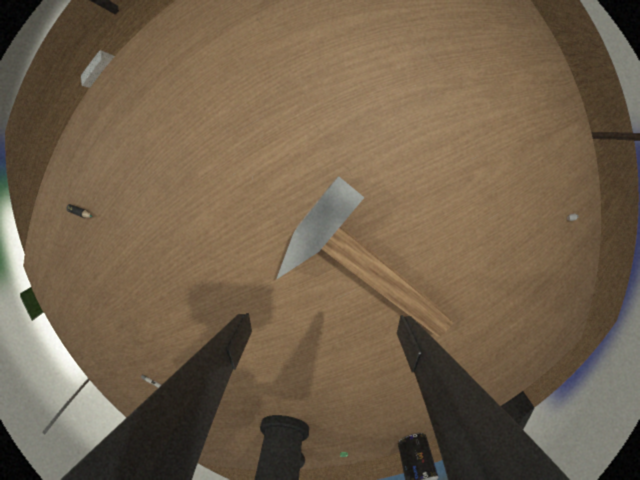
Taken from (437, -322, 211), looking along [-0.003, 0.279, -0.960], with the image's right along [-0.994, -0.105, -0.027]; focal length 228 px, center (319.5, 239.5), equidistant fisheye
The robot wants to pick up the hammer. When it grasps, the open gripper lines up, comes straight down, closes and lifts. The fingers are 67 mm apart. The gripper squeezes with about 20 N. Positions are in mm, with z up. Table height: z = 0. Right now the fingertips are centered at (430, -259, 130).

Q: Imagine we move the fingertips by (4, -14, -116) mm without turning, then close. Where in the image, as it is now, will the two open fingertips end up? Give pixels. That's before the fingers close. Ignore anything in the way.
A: (285, 230) and (359, 231)

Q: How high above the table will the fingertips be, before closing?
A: 13 mm

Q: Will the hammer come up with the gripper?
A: Yes.
